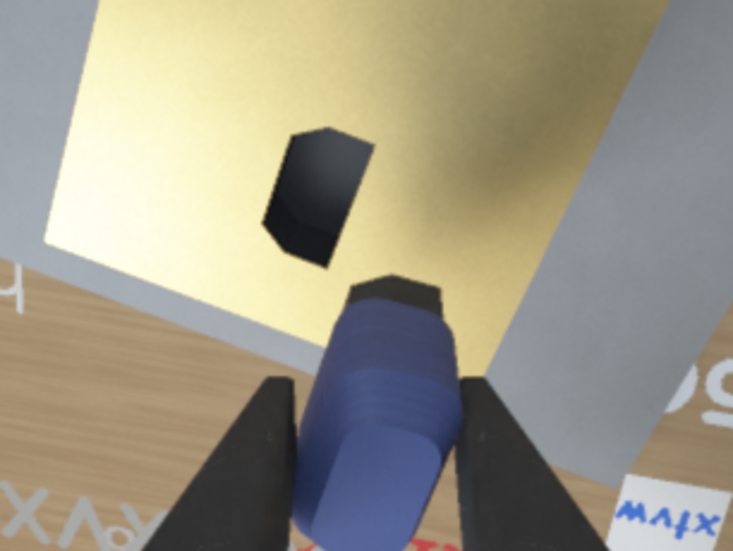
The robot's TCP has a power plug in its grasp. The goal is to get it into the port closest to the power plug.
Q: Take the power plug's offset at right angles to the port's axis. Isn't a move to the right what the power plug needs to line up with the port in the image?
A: No
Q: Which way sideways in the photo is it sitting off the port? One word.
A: right
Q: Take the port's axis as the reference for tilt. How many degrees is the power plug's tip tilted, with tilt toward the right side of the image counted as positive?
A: -8°
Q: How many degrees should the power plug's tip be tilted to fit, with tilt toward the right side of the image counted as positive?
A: 8°
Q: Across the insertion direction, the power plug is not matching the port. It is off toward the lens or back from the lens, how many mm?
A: Back from the lens, 8 mm.
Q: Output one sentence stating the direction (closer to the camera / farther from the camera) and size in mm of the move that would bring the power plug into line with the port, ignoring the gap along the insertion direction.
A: Move it 8 mm closer to the camera.
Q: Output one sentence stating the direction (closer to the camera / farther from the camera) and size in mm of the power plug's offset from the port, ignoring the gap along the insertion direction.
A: The power plug is 8 mm farther from the camera.
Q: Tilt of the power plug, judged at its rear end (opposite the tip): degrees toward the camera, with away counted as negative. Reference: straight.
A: 3°
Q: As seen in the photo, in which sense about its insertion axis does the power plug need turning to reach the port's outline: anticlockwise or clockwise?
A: clockwise
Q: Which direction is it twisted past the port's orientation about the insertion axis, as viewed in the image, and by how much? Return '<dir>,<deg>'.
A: counterclockwise,2
